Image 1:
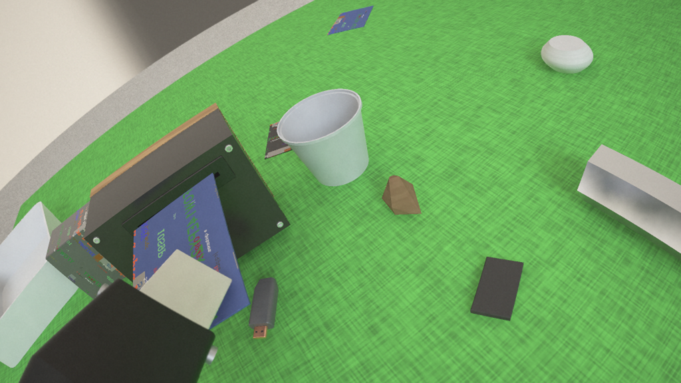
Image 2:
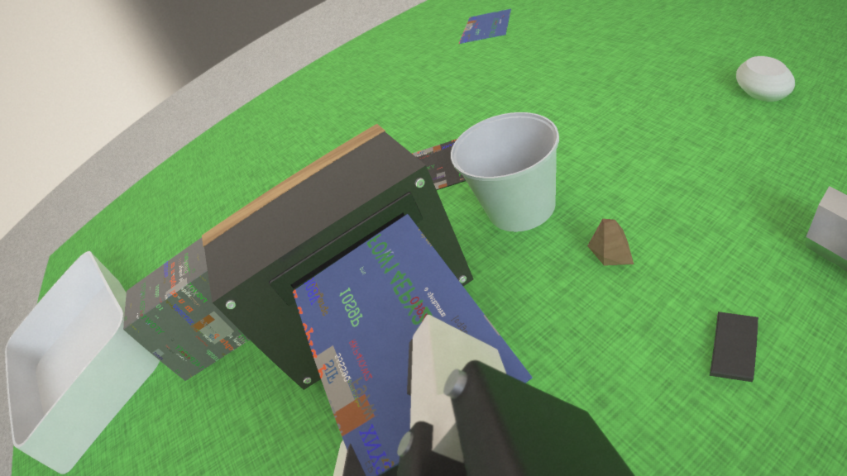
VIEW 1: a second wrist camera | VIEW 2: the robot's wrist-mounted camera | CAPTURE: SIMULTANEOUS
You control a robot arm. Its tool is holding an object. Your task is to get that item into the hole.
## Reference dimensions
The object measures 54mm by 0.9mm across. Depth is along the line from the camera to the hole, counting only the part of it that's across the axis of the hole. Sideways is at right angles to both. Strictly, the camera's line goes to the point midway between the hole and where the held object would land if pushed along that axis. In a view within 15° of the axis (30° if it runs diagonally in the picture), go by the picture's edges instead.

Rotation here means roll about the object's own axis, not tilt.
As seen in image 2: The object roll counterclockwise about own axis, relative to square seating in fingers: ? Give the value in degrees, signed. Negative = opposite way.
-30
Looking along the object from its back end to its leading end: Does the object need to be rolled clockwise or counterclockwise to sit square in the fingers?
counterclockwise
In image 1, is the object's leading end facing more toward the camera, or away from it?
away
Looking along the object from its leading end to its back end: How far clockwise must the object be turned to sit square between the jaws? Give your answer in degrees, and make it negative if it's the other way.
30
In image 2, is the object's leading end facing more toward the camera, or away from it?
away
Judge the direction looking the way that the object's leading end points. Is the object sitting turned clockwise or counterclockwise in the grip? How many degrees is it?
clockwise, 30 deg
